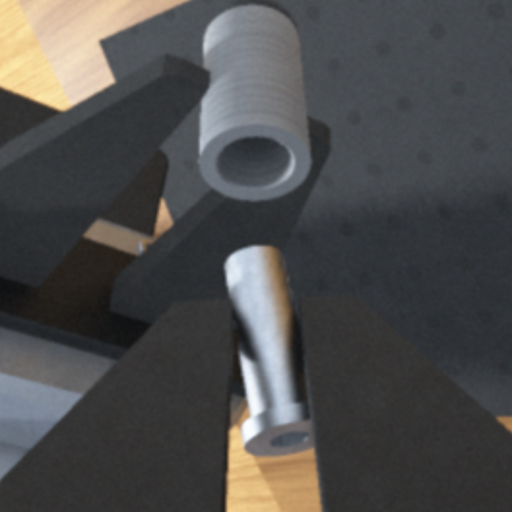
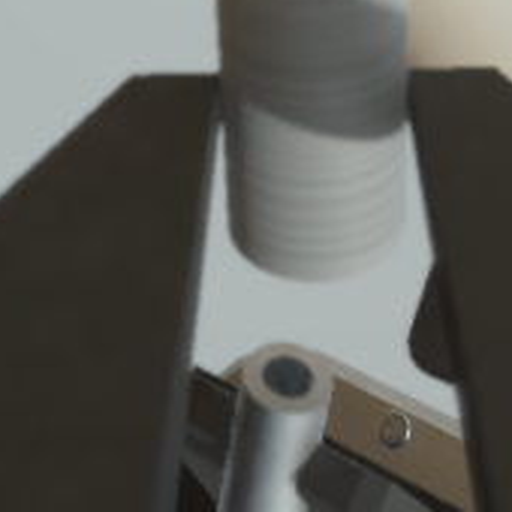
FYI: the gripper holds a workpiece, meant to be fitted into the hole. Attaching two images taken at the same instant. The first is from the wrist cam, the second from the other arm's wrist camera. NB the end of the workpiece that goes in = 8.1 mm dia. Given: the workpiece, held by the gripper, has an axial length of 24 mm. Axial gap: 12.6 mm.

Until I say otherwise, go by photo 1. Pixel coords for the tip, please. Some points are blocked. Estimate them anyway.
x=254, y=262

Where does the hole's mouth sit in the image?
x=255, y=164

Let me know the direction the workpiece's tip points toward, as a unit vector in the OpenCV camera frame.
[-0.17, -0.72, 0.67]

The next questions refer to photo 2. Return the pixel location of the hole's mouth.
x=316, y=219

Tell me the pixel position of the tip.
x=288, y=376

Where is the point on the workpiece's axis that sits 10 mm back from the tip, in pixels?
x=271, y=460

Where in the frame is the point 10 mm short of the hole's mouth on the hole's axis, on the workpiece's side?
x=319, y=308

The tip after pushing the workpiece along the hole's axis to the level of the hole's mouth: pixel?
x=283, y=261

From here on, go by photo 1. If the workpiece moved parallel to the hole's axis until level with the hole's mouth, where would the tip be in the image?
x=252, y=191

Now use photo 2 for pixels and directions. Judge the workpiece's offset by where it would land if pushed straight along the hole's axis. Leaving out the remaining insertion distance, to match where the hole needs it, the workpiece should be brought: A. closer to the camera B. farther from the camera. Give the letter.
B

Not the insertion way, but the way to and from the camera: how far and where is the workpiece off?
5.3 mm too close to the camera

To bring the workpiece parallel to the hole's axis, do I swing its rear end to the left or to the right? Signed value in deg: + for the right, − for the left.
10

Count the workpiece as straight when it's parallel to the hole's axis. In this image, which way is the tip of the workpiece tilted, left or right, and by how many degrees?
Right, 10 degrees
